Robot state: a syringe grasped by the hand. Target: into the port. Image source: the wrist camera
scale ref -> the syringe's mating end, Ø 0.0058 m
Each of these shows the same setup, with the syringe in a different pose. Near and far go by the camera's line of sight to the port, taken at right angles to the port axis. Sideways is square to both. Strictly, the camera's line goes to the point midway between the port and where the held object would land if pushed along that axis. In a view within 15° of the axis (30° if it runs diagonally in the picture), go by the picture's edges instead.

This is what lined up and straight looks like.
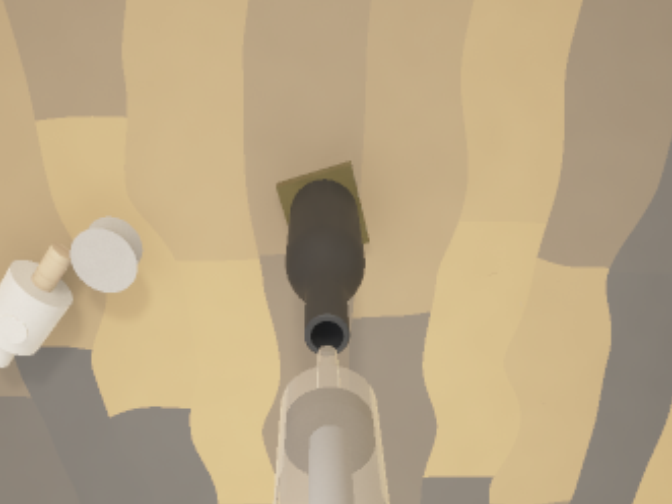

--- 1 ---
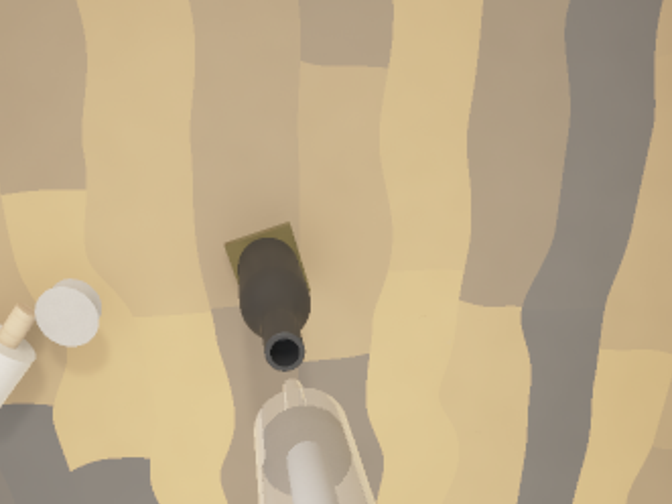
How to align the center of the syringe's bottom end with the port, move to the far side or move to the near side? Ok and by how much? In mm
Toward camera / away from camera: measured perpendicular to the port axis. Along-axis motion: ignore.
Far side, 1.3 mm
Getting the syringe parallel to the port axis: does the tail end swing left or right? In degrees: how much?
Left, 0.1 deg
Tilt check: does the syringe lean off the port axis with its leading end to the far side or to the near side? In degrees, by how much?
0.0 deg
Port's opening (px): [284, 352]
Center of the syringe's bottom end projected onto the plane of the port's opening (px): [284, 348]

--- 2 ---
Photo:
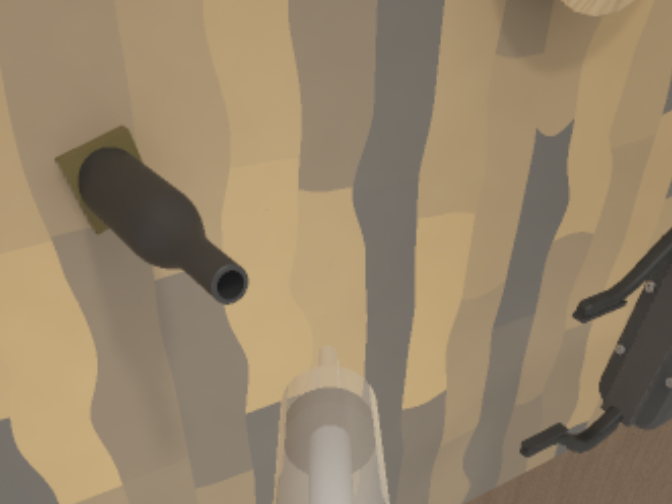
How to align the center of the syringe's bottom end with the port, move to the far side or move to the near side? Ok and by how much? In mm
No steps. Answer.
Near side, 2.3 mm
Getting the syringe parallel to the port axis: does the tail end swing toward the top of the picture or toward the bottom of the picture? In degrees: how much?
Up, 21.4 deg
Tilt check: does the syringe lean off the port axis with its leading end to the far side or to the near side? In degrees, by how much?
Far side, 25.3 deg
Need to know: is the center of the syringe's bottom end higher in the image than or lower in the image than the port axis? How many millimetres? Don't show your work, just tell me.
Higher, 2.7 mm
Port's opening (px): [230, 285]
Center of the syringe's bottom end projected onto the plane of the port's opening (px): [241, 282]

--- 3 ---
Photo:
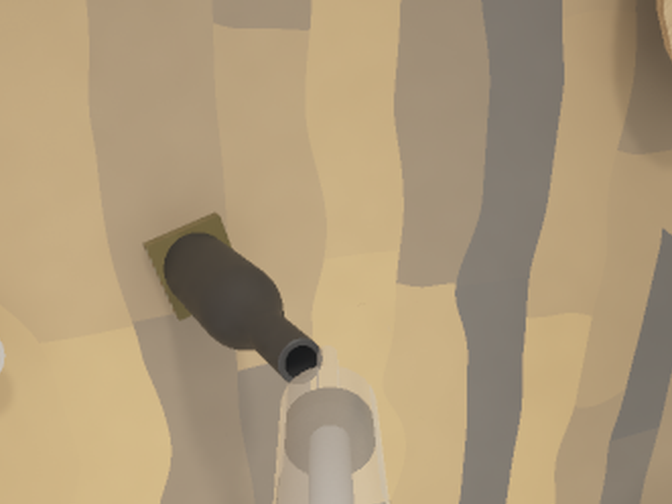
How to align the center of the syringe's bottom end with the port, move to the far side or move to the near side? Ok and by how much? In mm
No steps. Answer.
Near side, 3.6 mm
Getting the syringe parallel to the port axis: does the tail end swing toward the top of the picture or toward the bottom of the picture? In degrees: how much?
Up, 21.7 deg
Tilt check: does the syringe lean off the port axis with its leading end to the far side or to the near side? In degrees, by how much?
Far side, 11.8 deg
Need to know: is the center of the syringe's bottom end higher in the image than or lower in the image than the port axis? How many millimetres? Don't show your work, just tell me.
Higher, 5.8 mm
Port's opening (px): [301, 362]
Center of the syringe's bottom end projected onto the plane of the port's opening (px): [325, 352]

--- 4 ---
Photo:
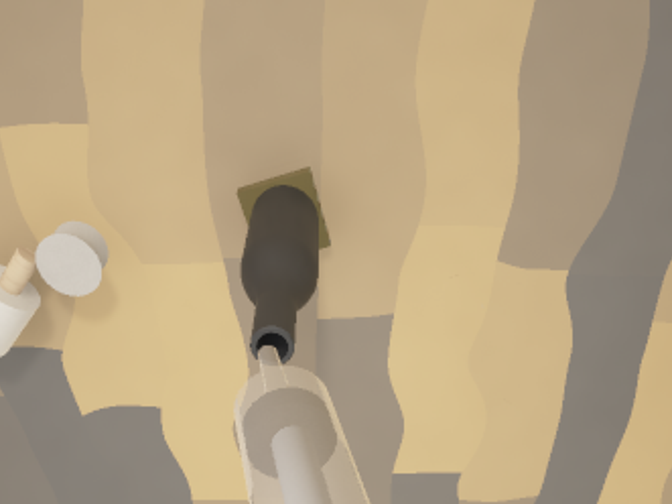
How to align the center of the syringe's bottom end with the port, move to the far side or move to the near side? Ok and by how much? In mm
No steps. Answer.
Far side, 6.0 mm
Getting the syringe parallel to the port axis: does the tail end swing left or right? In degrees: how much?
Left, 10.5 deg
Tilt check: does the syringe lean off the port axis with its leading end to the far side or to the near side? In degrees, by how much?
Far side, 2.2 deg
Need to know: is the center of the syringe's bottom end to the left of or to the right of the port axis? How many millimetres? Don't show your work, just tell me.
Left, 1.1 mm
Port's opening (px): [272, 347]
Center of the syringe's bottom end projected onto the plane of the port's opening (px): [270, 326]

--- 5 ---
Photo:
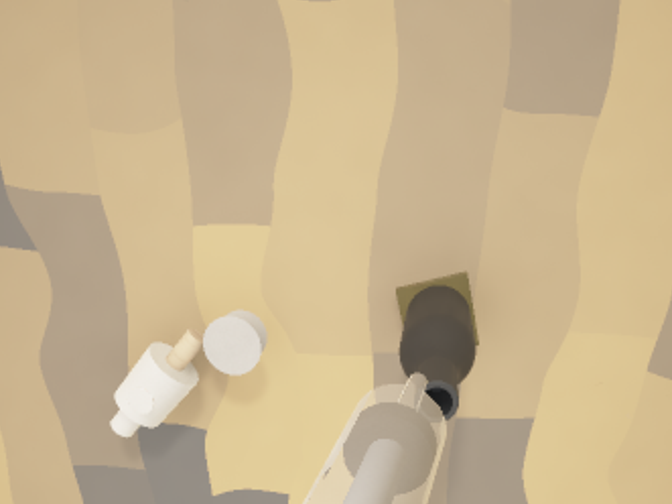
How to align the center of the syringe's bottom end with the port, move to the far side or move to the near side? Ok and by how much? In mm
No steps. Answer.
Far side, 8.4 mm
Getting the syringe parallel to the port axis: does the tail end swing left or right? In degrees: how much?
Right, 7.8 deg
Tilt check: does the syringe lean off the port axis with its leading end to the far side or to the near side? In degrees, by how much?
Near side, 6.2 deg
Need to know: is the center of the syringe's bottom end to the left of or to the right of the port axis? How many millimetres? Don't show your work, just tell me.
Left, 5.1 mm
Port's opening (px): [436, 402]
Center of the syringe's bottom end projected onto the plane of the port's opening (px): [418, 371]

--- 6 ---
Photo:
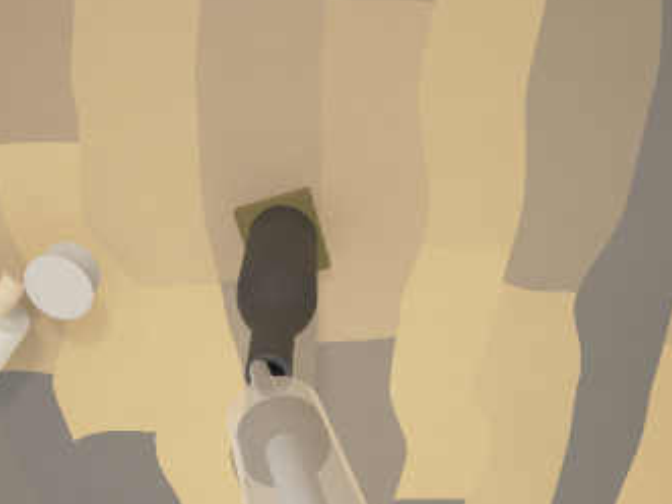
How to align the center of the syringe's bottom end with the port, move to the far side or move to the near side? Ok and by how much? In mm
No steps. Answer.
Far side, 2.2 mm
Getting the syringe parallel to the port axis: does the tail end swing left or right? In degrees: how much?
Left, 11.9 deg
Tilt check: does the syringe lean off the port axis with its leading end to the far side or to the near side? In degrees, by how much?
Far side, 4.7 deg
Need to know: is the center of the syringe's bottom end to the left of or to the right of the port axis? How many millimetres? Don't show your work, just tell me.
Left, 2.7 mm
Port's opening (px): [268, 376]
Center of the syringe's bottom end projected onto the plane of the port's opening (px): [258, 367]

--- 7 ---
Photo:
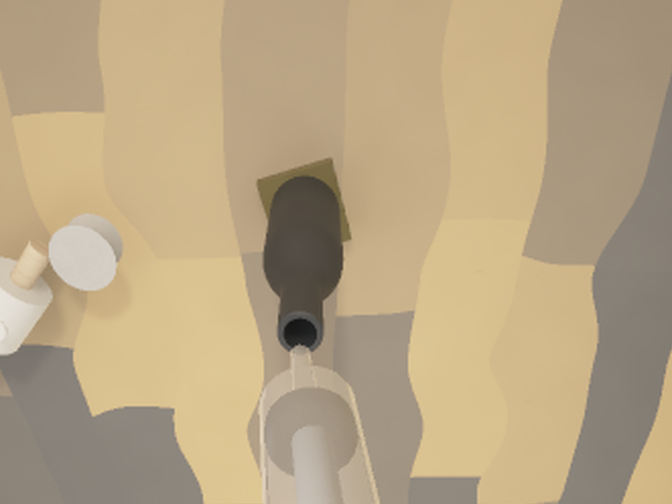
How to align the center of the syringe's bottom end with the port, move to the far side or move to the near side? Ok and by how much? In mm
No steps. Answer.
Near side, 1.3 mm
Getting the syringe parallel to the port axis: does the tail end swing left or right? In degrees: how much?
Left, 4.9 deg
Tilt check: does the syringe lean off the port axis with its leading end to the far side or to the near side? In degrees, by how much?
Far side, 0.1 deg
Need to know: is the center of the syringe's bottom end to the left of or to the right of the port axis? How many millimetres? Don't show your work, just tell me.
Right, 0.2 mm
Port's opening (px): [300, 334]
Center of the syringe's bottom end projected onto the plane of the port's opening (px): [300, 338]
